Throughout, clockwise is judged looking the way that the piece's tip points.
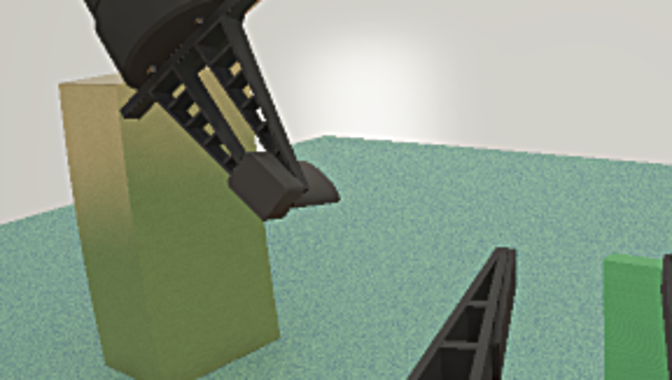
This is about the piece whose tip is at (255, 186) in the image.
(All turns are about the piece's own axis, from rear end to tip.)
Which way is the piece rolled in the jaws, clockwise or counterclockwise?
clockwise
